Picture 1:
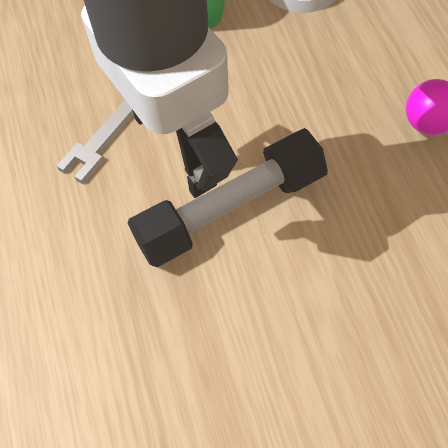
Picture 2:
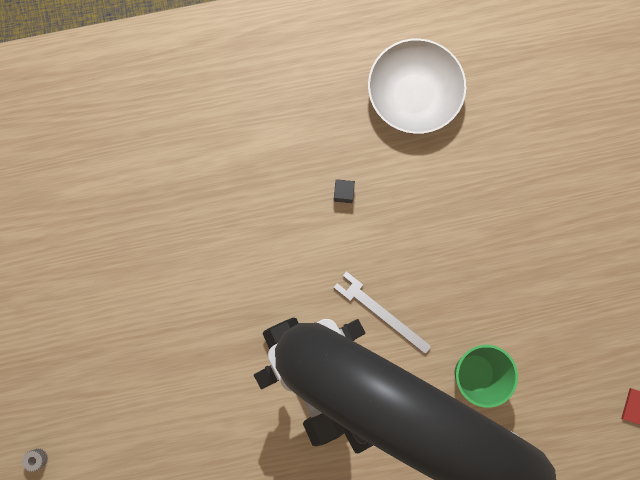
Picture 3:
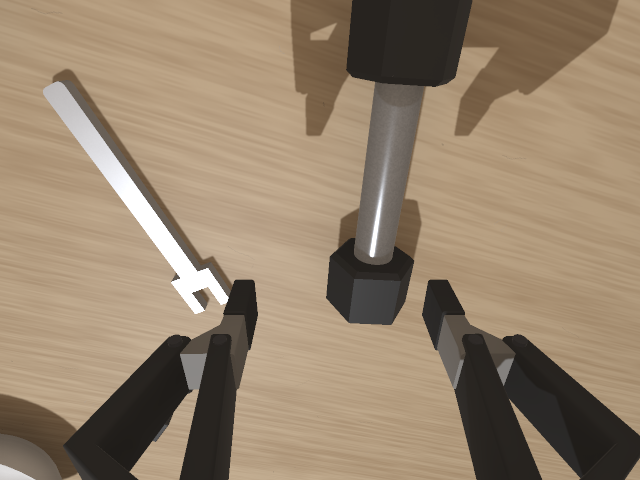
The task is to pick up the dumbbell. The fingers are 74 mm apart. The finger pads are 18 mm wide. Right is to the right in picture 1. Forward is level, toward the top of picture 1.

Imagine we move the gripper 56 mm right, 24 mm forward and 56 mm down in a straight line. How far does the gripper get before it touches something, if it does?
All the way
